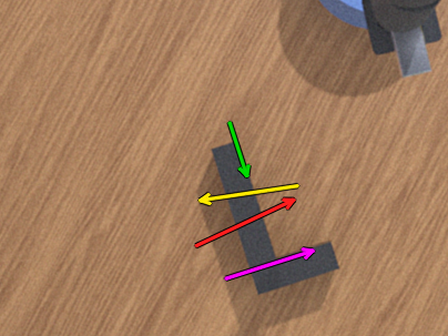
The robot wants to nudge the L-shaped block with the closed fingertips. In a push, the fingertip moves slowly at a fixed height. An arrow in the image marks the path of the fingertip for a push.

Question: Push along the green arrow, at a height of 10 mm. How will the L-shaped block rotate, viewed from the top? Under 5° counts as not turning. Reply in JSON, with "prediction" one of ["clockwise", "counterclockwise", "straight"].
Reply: {"prediction": "straight"}
